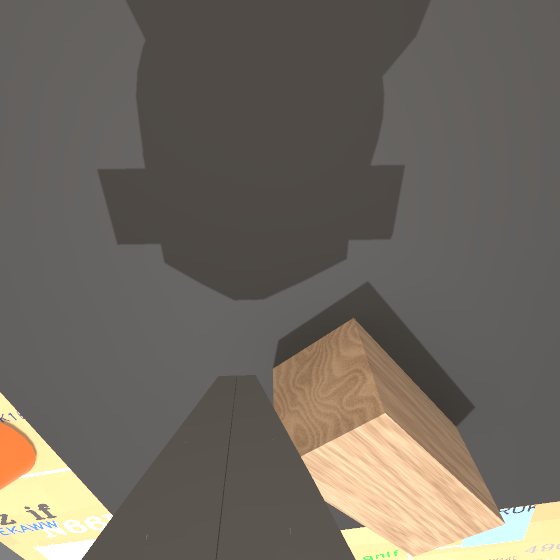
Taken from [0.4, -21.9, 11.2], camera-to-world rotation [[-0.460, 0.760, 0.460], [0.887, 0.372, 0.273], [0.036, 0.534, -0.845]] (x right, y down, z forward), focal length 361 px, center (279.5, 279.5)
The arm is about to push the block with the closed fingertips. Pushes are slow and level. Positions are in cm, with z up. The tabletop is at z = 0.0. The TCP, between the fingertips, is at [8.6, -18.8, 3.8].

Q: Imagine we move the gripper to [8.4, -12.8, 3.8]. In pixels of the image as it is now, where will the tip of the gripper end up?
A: [401, 439]

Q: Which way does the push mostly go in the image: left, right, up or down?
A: right

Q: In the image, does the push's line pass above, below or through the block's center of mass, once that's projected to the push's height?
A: Above it

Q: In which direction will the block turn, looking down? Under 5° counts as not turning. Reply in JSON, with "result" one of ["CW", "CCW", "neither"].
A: {"result": "CW"}

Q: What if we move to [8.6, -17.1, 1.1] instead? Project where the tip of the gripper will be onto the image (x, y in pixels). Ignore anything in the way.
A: [284, 347]

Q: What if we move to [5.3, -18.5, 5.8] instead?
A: [309, 376]

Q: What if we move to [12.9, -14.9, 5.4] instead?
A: [289, 537]

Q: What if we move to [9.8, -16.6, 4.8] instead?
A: [284, 463]

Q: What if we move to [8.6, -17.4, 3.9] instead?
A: [280, 408]

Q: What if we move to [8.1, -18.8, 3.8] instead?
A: [244, 382]

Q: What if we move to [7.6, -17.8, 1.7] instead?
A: [280, 336]

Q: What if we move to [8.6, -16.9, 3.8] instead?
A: [295, 409]
